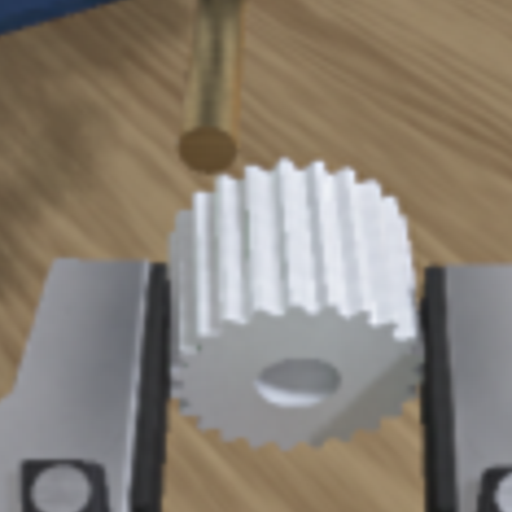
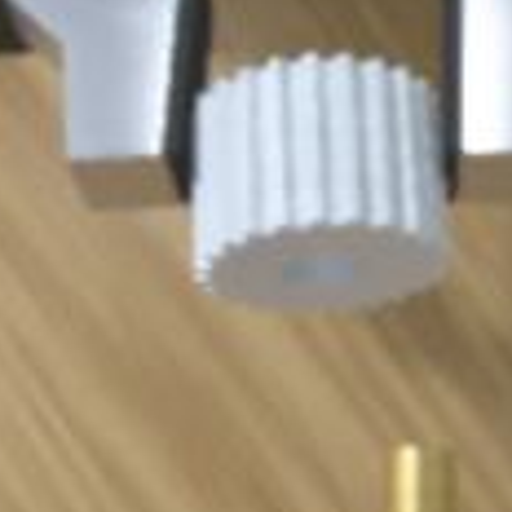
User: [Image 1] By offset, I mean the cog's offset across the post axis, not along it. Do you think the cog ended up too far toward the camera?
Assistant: Yes
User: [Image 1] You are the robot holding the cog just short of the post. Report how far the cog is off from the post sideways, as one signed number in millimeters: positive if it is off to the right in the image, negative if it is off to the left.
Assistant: +8.7 mm
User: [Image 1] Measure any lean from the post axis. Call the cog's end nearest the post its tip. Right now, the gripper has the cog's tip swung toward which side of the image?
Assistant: Left
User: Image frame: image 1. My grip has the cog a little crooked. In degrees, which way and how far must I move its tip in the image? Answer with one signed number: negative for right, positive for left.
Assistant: -4°
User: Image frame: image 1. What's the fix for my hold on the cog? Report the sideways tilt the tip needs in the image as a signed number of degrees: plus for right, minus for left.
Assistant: 4°
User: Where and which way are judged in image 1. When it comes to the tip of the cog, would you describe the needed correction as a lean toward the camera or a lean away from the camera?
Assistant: Away
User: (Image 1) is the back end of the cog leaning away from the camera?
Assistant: yes
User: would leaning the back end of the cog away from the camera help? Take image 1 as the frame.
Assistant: no
